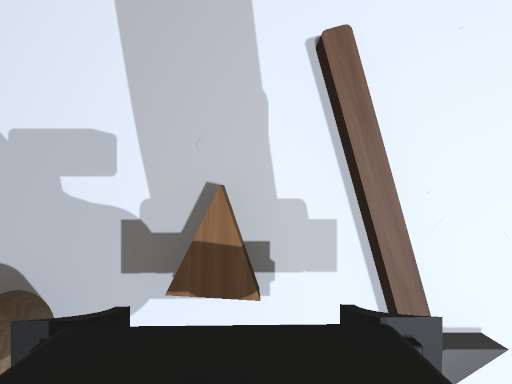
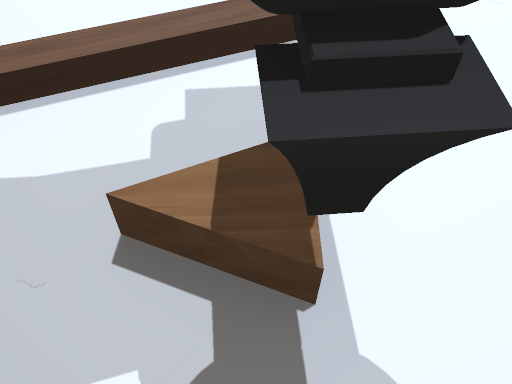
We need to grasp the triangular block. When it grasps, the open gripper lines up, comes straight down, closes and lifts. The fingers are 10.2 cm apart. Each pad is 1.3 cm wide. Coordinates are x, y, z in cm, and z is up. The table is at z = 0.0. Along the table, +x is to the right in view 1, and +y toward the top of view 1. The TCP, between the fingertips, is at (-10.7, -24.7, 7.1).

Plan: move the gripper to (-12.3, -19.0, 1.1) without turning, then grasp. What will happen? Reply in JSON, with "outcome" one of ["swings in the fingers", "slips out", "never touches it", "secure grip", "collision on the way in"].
{"outcome": "secure grip"}
